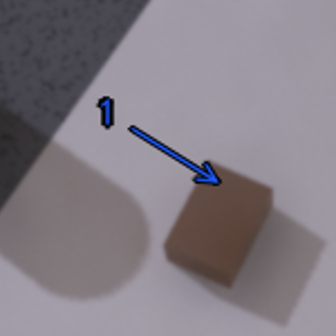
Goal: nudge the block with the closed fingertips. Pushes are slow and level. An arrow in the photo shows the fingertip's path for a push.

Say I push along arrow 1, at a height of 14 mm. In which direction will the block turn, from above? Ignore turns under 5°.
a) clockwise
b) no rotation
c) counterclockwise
a
